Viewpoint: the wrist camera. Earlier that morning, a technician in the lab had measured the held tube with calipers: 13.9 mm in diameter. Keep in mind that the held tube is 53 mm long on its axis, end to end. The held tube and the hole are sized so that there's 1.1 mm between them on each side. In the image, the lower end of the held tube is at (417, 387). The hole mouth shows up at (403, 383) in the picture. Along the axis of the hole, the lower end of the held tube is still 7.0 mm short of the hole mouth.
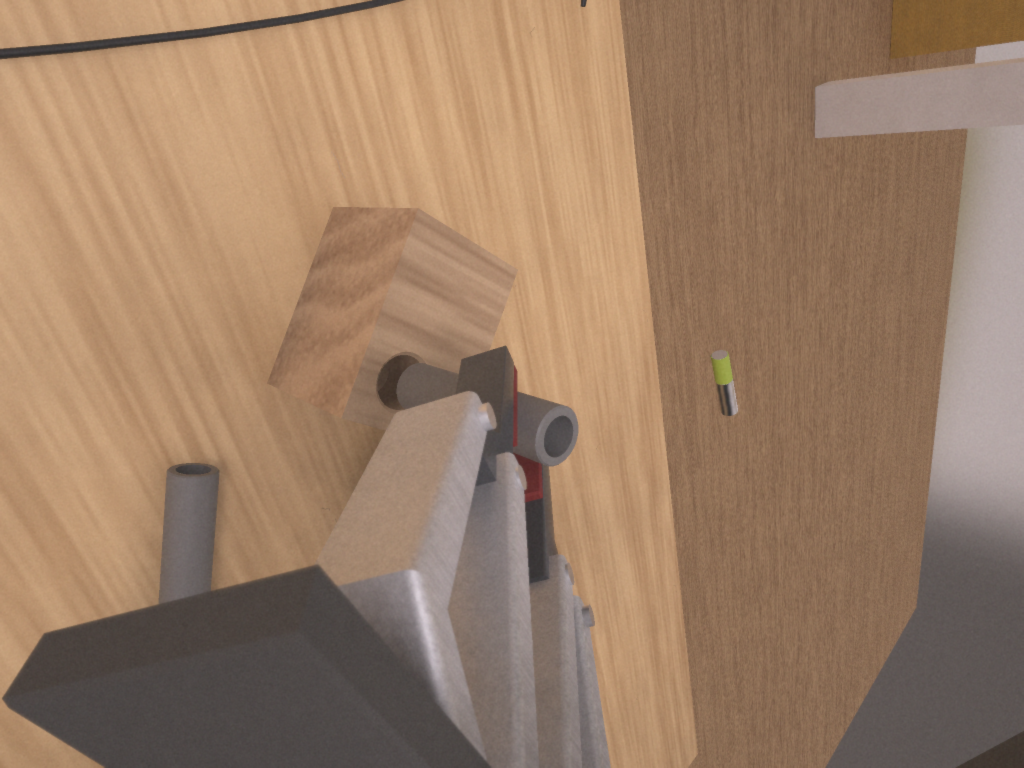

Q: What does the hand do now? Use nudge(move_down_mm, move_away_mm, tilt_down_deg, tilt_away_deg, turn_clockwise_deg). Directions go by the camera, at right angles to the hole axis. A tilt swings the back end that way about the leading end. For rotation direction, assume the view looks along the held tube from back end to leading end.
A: nudge(0.1, 0.2, 0, 0, 0)
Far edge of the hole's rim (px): (424, 390)
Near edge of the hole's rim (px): (381, 375)
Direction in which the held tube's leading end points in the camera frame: [-0.68, -0.20, 0.70]
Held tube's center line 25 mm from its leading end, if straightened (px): (476, 407)
